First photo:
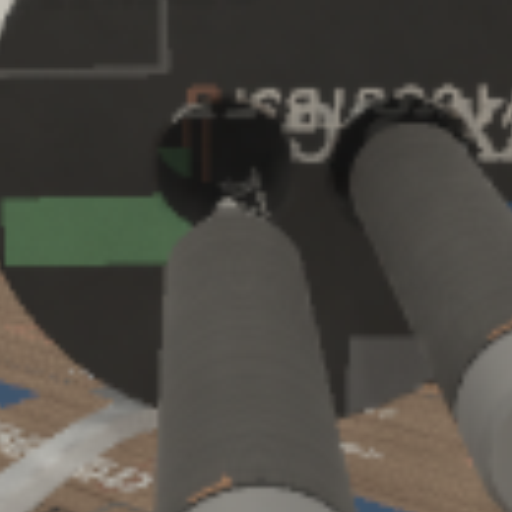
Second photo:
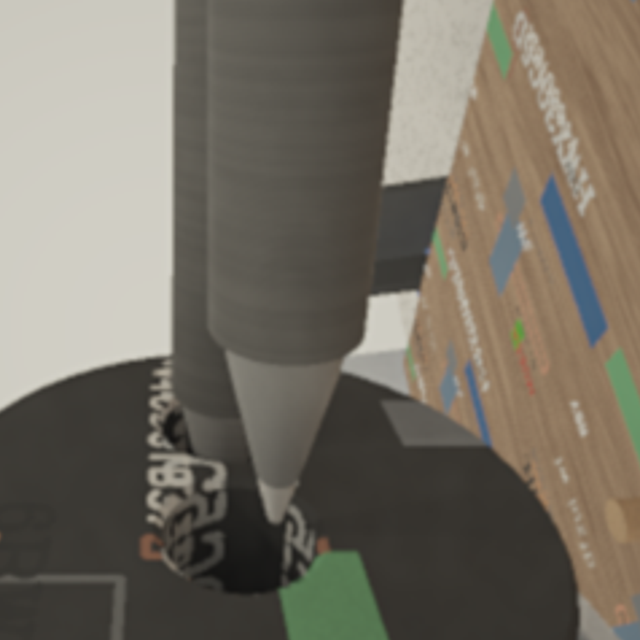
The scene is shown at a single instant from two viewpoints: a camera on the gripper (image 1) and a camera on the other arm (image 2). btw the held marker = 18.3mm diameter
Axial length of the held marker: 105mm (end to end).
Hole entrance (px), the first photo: (225, 169)
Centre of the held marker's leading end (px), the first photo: (227, 204)
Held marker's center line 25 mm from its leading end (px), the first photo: (233, 266)
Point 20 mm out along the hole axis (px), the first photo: (236, 218)
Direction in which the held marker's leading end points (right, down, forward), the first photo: [0.02, -0.27, 0.96]
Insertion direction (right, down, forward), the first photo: [-0.03, -0.30, 0.95]
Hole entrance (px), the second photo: (238, 529)
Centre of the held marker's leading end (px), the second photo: (275, 517)
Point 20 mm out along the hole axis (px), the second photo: (246, 404)
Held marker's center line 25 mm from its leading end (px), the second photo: (284, 360)
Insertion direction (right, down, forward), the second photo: [0.00, 0.90, 0.43]
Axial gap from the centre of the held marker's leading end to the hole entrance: 0.002 m
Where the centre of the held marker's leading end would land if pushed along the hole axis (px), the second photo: (274, 528)
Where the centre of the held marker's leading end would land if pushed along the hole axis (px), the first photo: (226, 200)
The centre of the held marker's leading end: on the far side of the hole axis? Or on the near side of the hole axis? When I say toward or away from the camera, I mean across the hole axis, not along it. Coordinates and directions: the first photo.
Far side
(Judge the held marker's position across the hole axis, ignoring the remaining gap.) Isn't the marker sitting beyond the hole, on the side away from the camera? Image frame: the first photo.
Yes
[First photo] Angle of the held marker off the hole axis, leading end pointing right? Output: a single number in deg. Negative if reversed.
2
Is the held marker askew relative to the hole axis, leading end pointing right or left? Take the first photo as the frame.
Right
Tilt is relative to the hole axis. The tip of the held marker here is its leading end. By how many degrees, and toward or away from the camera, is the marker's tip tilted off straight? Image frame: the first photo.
2 degrees, away from the camera.
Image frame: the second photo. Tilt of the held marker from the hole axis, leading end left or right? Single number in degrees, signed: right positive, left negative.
1
